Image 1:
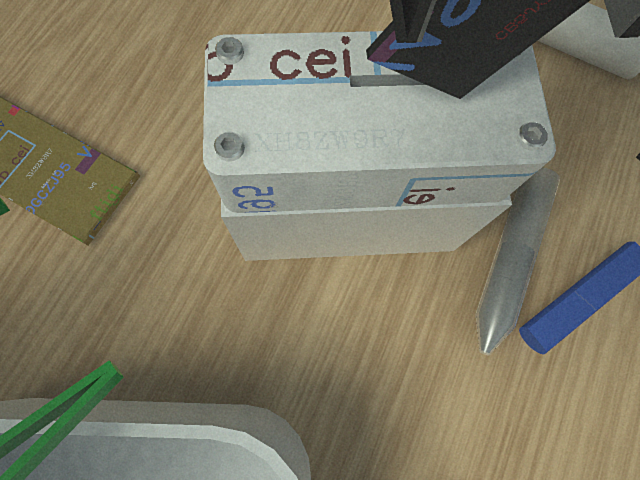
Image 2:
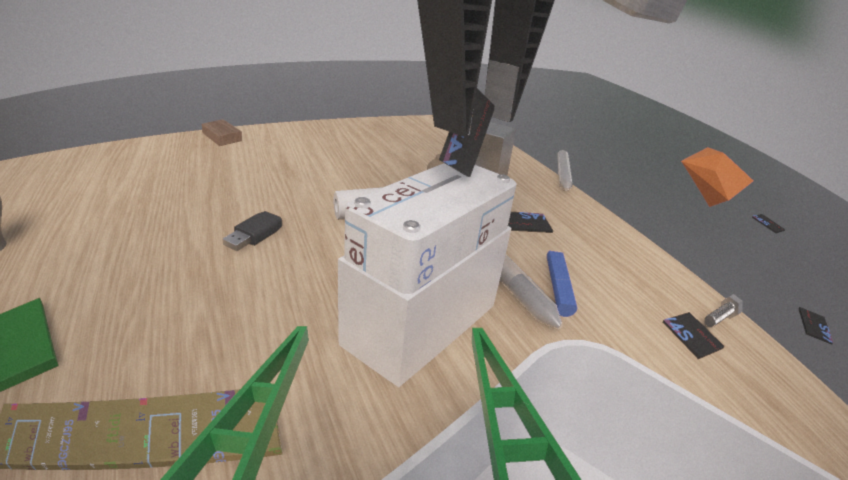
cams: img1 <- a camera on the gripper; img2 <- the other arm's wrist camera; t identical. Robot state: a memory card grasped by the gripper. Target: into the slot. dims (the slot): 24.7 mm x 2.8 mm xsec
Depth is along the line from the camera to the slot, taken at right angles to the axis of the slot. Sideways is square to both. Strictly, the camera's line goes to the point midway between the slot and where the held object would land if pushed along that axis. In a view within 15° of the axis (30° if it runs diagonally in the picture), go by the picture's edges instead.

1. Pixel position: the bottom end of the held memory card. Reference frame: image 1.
(415, 77)

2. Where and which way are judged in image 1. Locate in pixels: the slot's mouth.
(407, 79)

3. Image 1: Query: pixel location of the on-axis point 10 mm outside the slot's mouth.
(419, 46)

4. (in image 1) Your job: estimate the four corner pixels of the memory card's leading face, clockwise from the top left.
(365, 50), (457, 91), (459, 99), (366, 60)

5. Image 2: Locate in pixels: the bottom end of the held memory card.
(455, 169)

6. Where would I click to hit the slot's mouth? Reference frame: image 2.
(442, 183)

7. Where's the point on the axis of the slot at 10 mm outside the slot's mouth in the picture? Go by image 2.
(445, 160)

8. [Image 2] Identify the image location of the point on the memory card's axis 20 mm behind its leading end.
(472, 121)

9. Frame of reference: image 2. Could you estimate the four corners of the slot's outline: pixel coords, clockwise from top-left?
(420, 190), (456, 174), (462, 176), (426, 193)

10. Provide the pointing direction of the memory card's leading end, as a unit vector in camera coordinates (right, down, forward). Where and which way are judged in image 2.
[-0.34, 0.94, 0.05]

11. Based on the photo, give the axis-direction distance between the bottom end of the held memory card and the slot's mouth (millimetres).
8

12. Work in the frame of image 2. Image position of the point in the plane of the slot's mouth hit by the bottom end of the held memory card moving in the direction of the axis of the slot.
(452, 188)

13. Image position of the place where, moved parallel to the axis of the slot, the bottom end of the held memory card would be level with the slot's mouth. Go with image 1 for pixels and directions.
(405, 102)

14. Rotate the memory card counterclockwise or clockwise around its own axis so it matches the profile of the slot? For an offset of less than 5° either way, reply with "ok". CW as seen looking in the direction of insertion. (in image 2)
ok

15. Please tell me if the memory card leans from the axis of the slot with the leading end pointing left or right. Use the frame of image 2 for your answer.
left

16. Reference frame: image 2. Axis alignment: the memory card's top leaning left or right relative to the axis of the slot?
right

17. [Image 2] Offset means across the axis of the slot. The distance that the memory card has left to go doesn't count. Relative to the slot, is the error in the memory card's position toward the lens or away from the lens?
Toward the lens

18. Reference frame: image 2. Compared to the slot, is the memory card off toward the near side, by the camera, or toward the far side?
Toward the near side, 4 mm.

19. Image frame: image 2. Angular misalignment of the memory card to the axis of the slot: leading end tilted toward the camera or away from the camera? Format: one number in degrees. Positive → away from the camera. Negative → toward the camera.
-28

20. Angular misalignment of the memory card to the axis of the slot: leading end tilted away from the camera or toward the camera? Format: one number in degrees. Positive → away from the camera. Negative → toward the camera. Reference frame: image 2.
-28
